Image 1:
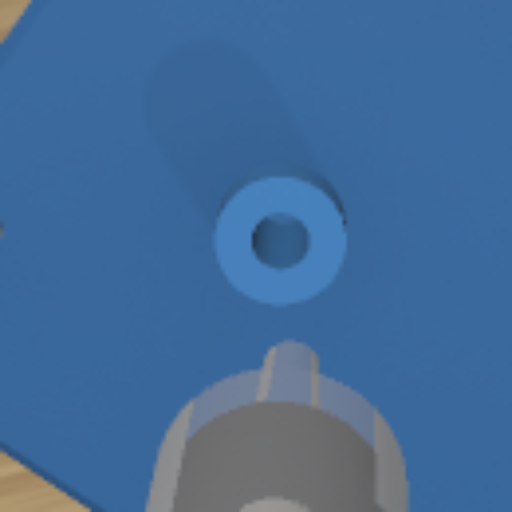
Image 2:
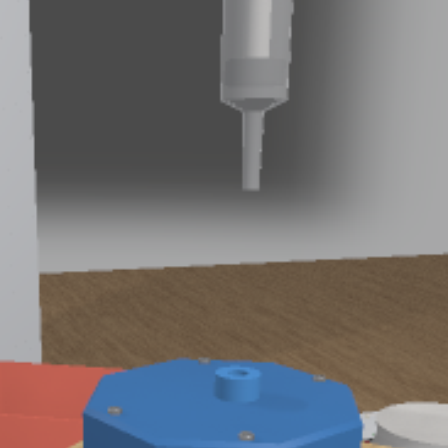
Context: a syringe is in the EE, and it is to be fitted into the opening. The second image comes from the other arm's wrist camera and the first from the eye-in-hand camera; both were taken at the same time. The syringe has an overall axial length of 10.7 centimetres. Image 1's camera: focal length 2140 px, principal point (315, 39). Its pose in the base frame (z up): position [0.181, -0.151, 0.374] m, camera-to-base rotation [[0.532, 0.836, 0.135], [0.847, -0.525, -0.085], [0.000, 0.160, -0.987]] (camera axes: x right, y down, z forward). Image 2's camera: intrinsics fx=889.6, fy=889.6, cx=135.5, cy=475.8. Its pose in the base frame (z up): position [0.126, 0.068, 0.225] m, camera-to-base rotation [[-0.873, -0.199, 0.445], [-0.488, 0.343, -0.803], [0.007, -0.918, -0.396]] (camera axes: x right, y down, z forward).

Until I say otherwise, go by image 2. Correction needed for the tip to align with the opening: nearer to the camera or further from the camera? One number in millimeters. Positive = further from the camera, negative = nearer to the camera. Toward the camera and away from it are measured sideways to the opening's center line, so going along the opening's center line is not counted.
4.0

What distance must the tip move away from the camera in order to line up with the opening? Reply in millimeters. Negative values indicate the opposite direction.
4.0

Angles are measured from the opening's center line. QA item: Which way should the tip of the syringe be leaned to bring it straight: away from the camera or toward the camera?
The tip should be leaned 4° away from the camera.

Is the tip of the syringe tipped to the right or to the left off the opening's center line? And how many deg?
1 degree right
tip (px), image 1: (291, 367)
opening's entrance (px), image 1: (280, 241)
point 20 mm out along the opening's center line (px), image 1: (277, 290)
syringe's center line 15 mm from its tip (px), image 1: (284, 438)
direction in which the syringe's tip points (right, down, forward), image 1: [0.02, -0.22, 0.97]
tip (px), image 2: (250, 189)
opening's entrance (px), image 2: (238, 372)
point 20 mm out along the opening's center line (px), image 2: (241, 310)
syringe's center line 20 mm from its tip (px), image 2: (253, 114)
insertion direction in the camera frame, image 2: [-0.01, 0.92, 0.40]
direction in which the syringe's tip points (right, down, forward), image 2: [0.00, 0.94, 0.33]
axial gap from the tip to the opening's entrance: 56.2 mm
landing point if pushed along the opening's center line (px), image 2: (240, 376)
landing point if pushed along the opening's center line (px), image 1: (296, 209)
